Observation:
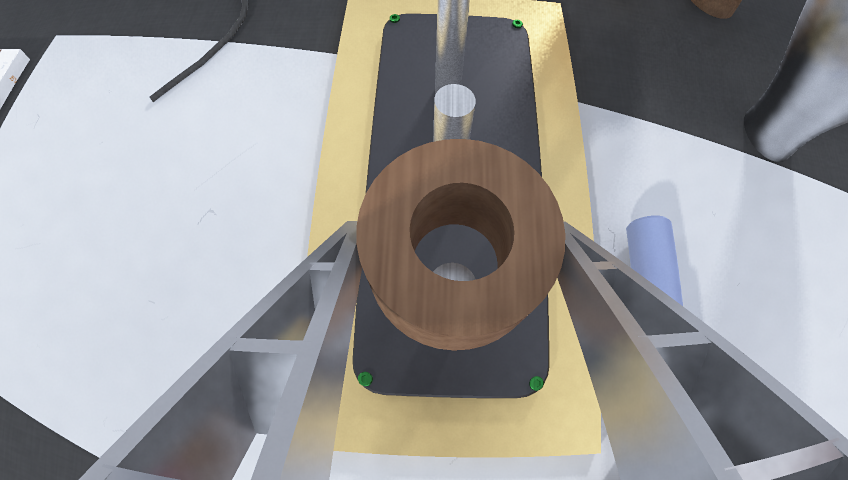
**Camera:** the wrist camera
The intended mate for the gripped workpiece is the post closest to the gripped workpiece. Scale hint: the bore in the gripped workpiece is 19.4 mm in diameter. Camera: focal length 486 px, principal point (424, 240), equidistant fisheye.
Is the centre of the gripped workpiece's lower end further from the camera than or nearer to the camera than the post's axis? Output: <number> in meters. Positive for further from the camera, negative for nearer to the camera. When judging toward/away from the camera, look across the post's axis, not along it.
+0.0028
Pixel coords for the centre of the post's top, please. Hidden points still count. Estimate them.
(452, 286)
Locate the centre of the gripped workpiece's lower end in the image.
(455, 264)
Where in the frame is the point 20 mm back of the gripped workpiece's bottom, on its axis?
(461, 233)
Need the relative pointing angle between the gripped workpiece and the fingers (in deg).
46.9 degrees
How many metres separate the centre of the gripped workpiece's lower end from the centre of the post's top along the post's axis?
Can't tell exactly when looking along the axis: about 0.0070 to 0.0200 m. A look from the side would settle it.
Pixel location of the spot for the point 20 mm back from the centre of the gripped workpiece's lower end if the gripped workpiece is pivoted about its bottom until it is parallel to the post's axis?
(461, 233)
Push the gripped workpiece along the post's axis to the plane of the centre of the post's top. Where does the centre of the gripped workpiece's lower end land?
(452, 274)
